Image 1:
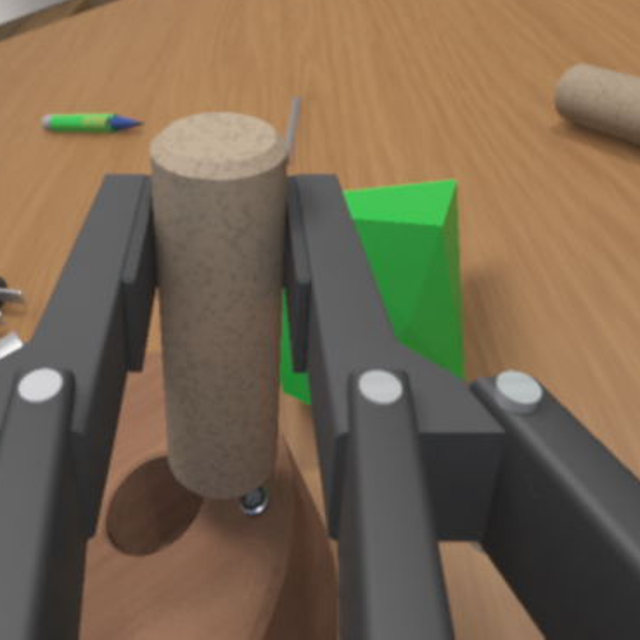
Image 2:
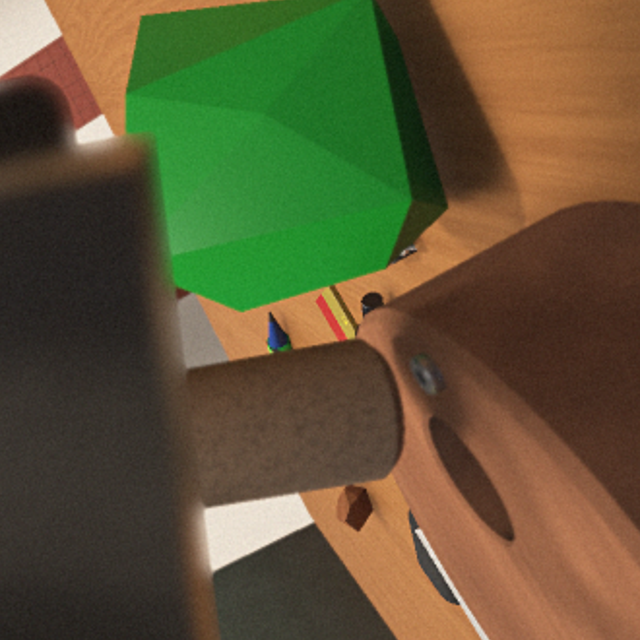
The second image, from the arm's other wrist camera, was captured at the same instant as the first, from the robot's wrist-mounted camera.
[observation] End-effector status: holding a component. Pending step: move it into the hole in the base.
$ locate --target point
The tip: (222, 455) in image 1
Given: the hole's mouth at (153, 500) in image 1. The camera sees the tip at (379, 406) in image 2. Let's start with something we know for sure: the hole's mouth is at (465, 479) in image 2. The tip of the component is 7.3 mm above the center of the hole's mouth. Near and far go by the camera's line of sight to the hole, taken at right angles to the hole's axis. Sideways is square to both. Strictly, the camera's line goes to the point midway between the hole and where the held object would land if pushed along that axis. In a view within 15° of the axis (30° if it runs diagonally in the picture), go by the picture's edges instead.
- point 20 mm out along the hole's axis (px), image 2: (351, 534)
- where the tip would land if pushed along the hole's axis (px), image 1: (234, 478)
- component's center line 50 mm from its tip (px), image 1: (220, 259)
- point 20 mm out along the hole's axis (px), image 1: (116, 438)
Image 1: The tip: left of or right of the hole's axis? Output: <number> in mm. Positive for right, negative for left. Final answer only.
16.8
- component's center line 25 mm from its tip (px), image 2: (222, 433)
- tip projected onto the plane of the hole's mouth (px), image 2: (423, 384)
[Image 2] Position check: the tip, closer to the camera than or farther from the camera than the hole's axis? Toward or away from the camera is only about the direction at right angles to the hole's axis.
closer
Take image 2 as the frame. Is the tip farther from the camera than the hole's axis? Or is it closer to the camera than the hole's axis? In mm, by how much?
closer, 9.2 mm
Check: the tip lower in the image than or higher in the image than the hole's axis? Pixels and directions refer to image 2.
higher
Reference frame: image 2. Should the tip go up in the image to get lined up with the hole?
no
